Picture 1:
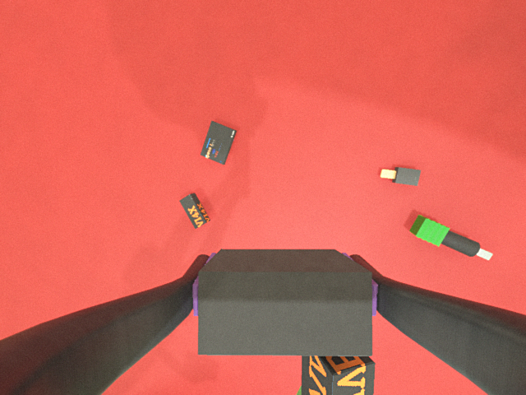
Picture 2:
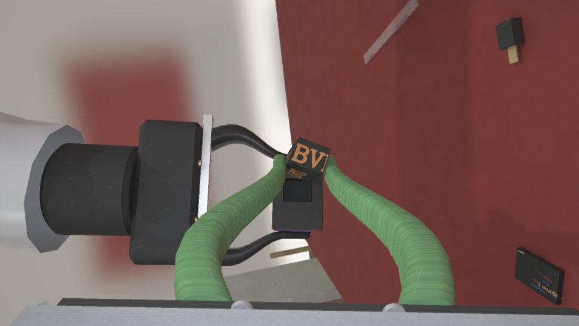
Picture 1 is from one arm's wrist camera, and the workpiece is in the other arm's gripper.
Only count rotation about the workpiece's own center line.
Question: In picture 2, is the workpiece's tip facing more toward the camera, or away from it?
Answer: away
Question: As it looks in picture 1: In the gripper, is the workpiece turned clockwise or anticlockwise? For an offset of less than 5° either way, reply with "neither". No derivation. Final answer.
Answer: anticlockwise
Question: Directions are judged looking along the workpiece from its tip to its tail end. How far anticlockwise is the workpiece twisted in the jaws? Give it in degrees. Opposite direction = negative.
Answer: 19
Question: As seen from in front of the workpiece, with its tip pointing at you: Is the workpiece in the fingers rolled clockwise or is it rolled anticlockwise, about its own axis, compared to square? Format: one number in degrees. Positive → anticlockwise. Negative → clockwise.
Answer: 19
